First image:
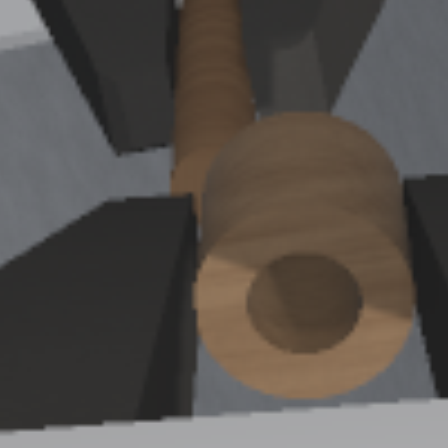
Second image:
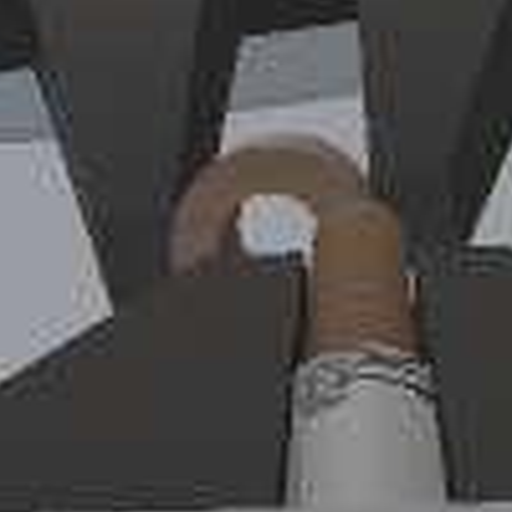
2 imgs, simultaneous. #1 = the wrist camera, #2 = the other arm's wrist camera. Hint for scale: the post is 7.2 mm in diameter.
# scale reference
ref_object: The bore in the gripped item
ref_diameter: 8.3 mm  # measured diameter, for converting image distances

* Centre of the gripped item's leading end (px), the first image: [303, 202]
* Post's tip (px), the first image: [214, 188]
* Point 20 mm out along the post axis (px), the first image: [215, 283]
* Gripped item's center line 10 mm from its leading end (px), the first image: [303, 261]
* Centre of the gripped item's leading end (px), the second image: [270, 246]
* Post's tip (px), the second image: [358, 245]
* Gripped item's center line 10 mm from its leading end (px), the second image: [281, 233]
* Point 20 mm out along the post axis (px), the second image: [357, 198]
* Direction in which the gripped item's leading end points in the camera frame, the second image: [-0.05, 0.07, -1.00]
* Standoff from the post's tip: 0.47 cm
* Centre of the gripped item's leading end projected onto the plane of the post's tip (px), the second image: [268, 258]
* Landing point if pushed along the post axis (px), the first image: [300, 182]
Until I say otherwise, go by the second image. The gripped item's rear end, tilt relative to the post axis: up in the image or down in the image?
Down
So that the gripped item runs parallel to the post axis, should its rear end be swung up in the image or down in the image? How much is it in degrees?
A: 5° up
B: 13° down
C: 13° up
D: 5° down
A
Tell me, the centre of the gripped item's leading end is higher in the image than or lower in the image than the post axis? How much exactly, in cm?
0.10 cm lower
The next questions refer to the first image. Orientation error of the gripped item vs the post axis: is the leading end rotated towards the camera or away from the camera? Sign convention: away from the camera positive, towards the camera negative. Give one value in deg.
-6
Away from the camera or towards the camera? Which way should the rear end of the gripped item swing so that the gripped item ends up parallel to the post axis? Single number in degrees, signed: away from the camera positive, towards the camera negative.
-6
